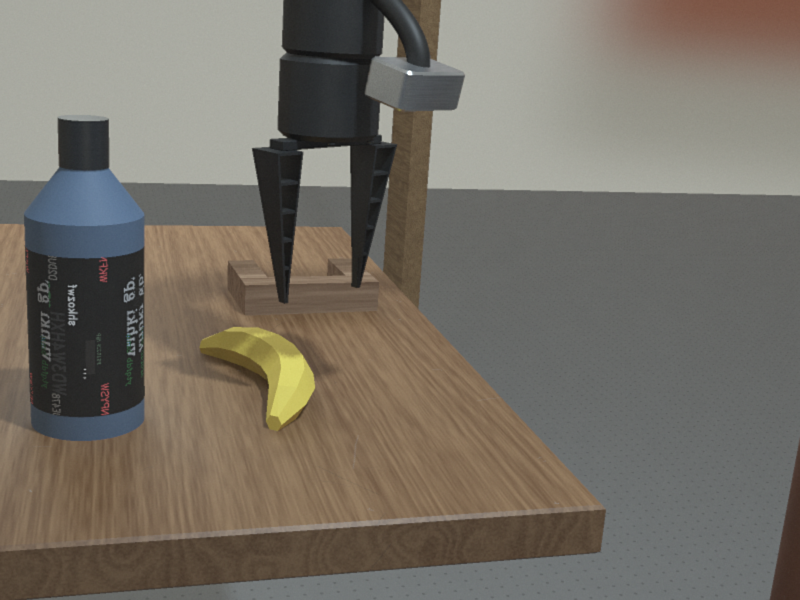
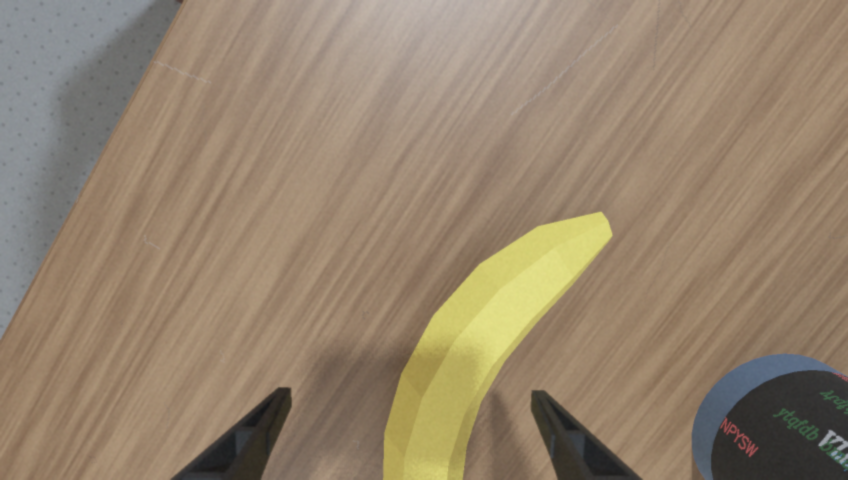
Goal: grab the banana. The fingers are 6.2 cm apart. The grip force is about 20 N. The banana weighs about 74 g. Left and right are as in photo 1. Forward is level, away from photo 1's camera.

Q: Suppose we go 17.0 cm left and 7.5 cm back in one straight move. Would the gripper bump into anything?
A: Yes
